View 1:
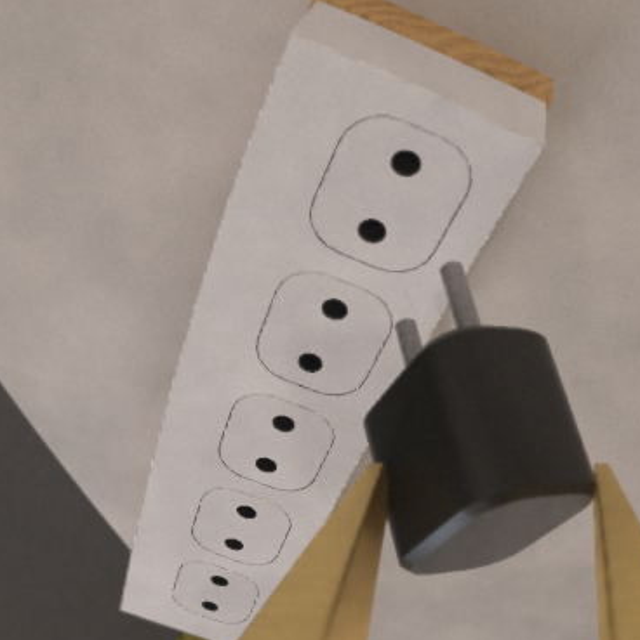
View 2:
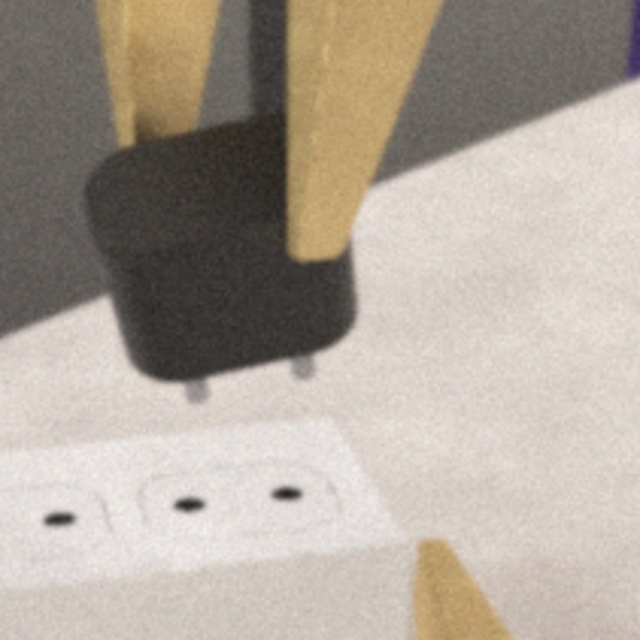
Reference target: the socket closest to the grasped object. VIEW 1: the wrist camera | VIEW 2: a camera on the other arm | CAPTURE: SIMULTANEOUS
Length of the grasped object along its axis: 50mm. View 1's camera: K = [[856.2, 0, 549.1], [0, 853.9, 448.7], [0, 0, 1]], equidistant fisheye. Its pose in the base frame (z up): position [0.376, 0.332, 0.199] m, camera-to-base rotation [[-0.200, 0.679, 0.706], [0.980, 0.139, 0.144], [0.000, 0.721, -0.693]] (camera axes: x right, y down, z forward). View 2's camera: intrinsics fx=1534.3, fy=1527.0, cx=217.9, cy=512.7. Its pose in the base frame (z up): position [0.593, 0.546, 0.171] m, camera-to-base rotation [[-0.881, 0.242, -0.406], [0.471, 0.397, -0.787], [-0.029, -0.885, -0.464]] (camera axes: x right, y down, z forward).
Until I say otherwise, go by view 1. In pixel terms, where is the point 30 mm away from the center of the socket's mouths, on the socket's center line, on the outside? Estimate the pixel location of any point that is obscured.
(364, 276)
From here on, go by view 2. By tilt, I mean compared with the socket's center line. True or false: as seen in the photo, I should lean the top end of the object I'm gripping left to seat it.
False
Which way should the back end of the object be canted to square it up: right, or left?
It should be canted right.
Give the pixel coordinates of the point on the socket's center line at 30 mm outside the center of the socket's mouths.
(234, 353)
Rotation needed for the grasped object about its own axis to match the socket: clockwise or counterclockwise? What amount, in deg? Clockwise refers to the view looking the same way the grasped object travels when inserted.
Counterclockwise, 3 degrees
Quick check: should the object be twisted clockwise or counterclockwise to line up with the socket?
counterclockwise
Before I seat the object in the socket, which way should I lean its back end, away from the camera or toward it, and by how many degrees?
Away from the camera, by 29 degrees.
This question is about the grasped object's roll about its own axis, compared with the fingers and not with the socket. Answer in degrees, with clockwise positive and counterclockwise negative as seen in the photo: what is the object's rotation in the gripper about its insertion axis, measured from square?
+36°
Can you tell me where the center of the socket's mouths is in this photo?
(238, 499)
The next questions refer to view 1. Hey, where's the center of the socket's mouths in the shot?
(388, 198)
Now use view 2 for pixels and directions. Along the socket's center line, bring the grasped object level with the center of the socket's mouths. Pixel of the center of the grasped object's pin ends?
(254, 529)
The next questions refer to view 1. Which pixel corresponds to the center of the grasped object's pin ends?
(426, 295)
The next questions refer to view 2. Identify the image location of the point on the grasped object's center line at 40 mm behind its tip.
(221, 224)
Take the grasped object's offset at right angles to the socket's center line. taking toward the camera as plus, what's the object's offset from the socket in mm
+12.1 mm
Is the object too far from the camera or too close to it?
Too close to the camera, by 12.1 mm.
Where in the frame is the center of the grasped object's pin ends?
(251, 384)
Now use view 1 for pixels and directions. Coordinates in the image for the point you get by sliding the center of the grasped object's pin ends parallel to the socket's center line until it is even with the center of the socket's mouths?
(441, 218)
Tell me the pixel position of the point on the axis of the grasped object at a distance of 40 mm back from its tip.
(482, 486)
